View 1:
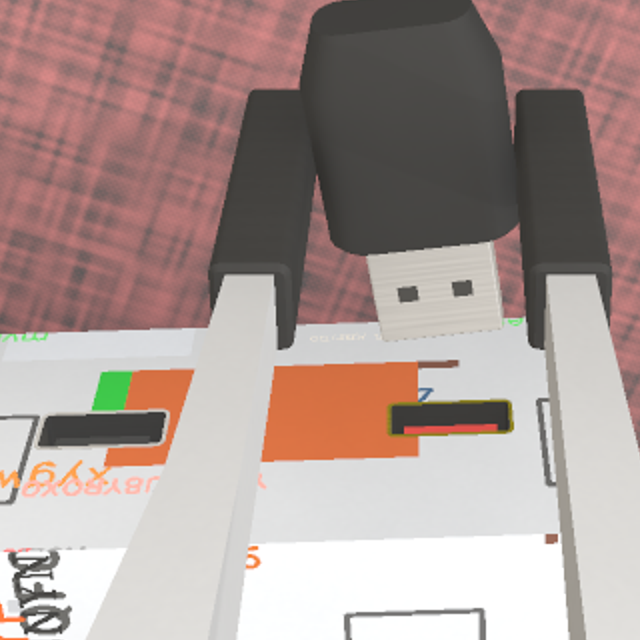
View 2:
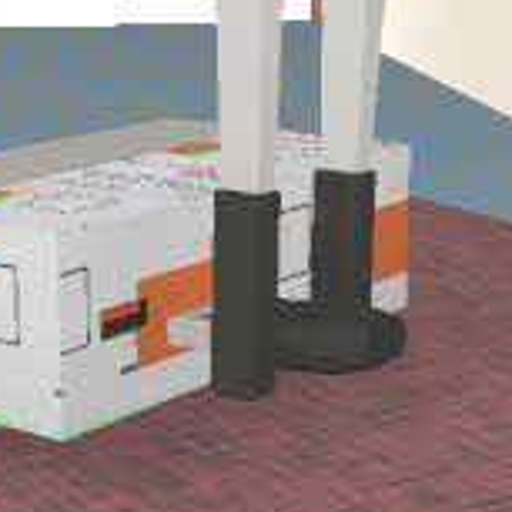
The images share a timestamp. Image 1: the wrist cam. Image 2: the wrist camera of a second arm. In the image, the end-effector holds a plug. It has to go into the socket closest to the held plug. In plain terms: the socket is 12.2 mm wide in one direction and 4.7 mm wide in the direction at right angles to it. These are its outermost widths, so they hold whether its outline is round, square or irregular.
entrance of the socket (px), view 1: (449,418)
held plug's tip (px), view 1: (443,322)
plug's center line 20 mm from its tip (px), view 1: (414,155)
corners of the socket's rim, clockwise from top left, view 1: (390,405), (507,401), (510,430), (390,434)
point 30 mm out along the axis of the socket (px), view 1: (443,166)
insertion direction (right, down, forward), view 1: [0.02, 0.89, 0.45]
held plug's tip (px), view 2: (186,324)
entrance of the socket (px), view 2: (124,318)
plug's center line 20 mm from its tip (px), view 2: (295,334)
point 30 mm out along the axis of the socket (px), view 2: (272,348)
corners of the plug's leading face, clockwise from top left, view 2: (166,318), (204,303), (205,330), (167,345)
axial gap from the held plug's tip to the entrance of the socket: 13 mm
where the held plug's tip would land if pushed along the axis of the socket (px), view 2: (126,312)
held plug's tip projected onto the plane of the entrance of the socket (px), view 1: (445,424)
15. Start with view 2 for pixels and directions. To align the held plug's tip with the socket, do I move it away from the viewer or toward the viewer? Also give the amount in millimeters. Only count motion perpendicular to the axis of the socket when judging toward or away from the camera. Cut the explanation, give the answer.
0 mm
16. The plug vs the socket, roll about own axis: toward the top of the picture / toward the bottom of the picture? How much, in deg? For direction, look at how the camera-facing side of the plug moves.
up, 1.3 degrees
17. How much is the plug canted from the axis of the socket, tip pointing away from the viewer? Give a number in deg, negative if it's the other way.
-5.0
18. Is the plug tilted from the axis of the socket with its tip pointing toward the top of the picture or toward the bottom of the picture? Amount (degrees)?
down, 5.1 degrees
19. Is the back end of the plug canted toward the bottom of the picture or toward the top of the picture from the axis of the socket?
up
